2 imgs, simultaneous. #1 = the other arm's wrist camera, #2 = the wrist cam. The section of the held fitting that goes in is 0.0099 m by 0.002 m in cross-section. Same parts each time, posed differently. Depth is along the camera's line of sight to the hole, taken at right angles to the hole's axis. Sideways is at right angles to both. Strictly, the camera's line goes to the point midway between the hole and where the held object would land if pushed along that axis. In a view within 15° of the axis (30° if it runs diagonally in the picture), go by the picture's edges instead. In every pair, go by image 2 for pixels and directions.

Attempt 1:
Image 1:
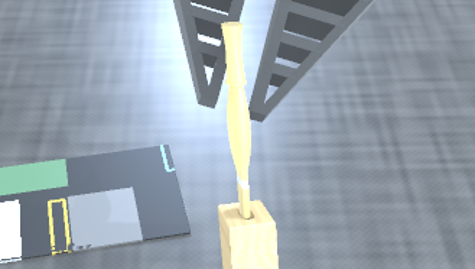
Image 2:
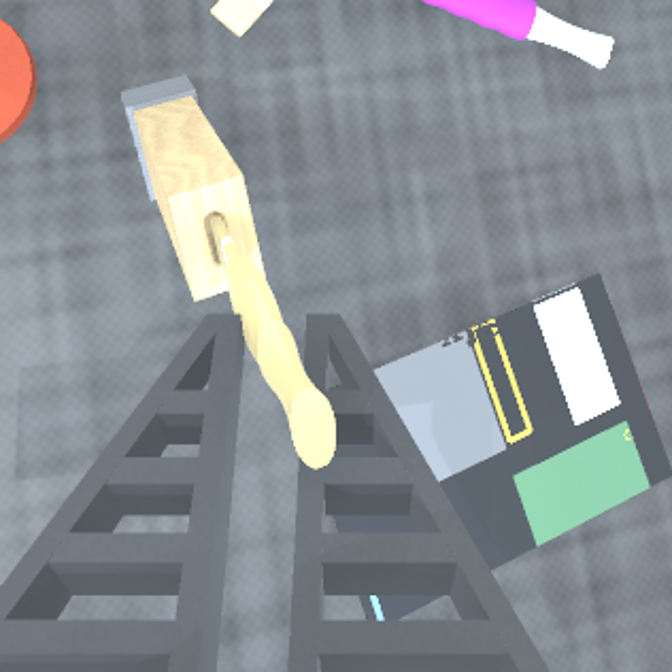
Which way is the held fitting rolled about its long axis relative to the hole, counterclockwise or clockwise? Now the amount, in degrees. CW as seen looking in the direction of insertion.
0°

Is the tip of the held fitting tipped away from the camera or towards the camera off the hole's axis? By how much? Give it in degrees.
0°

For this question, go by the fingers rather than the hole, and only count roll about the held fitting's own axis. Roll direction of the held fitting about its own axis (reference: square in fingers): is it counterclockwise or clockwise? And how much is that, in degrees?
Counterclockwise, 10°

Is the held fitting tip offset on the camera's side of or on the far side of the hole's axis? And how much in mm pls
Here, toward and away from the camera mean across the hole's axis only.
Camera's side, 0.2 mm

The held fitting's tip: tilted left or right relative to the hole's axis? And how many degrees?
0°

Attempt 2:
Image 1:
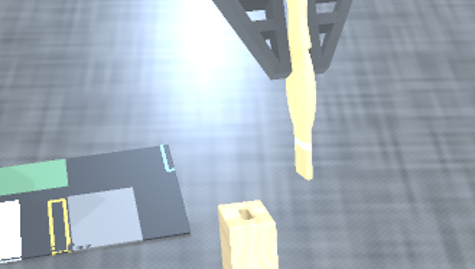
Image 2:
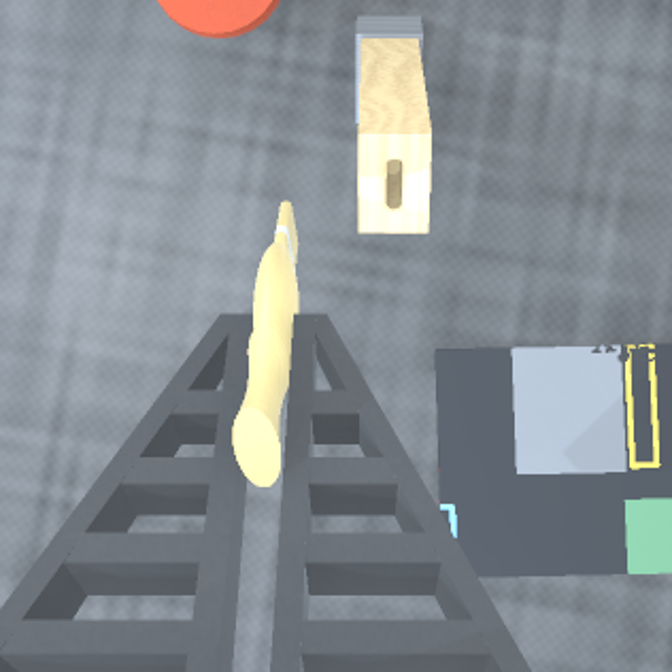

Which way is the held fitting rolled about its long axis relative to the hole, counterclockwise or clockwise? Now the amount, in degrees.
Counterclockwise, 8°

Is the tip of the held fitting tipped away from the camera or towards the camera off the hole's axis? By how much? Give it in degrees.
Away, 3°

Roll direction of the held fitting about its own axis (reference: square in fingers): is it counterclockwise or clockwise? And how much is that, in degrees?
Counterclockwise, 8°

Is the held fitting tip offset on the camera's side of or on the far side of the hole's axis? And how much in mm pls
Far side, 4.1 mm

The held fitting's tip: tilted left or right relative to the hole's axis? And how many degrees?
Left, 1°
